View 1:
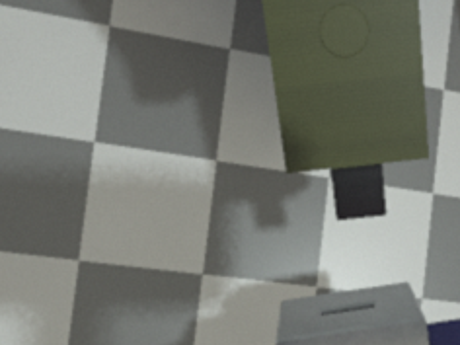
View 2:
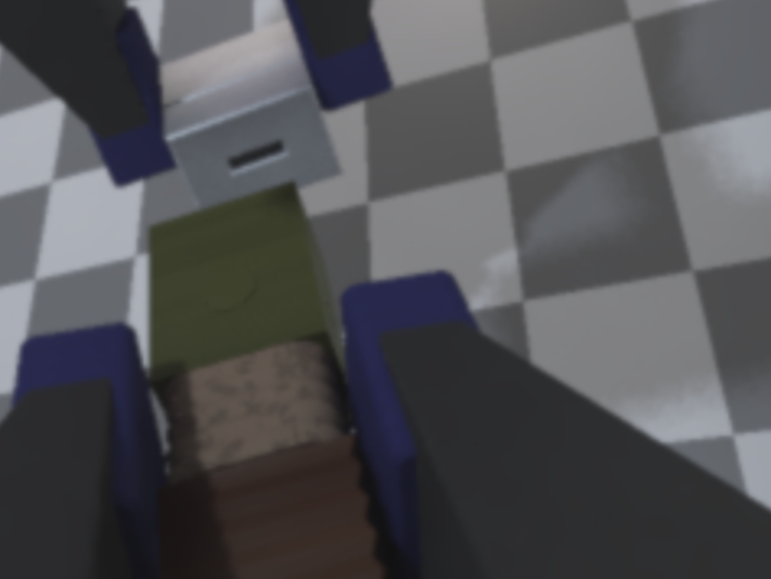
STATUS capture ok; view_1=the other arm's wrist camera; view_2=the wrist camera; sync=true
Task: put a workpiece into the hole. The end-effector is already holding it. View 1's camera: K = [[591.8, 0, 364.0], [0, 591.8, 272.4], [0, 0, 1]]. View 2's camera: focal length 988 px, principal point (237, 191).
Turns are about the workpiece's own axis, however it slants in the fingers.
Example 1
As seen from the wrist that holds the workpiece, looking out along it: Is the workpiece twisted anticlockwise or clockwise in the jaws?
Anticlockwise
